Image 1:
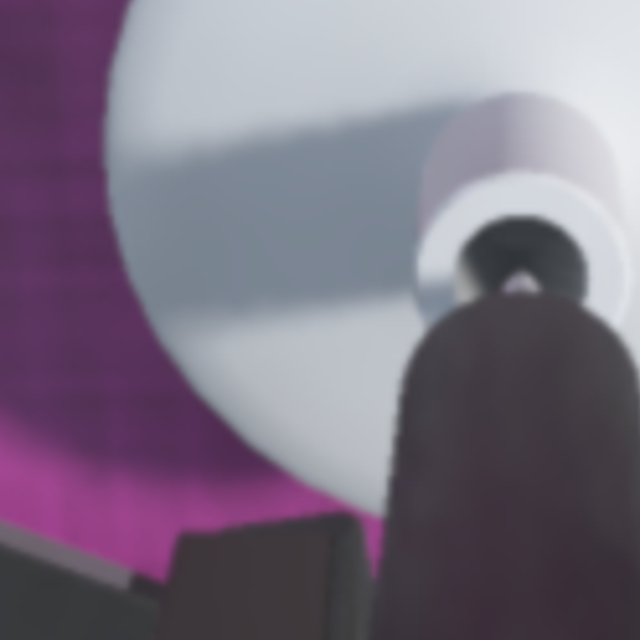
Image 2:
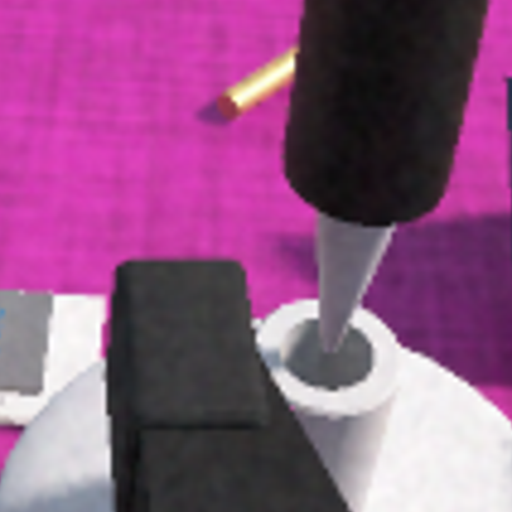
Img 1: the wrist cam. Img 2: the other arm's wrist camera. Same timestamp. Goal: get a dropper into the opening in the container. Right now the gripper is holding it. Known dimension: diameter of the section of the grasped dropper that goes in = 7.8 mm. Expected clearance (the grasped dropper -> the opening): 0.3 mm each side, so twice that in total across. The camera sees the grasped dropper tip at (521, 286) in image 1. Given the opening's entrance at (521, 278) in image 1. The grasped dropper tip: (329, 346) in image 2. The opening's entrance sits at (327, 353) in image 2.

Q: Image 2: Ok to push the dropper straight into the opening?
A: Yes. It's lined up and straight, so guide it straight in.
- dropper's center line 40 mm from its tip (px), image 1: (521, 548)
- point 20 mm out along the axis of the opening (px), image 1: (521, 391)
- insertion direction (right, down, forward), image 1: [0.00, -0.14, 0.99]
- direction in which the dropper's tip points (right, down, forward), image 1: [0.00, -0.14, 0.99]
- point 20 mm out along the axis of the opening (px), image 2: (361, 182)
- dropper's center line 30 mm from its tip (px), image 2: (383, 72)
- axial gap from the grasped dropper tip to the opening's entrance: 1 mm
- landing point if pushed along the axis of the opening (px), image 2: (327, 354)
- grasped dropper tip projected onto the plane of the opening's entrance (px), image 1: (521, 280)
